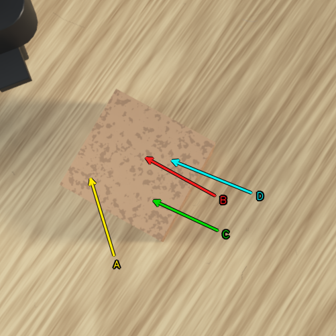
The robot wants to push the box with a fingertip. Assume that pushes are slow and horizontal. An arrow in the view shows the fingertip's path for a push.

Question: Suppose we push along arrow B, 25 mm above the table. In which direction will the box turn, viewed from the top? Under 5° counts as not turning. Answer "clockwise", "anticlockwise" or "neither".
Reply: anticlockwise
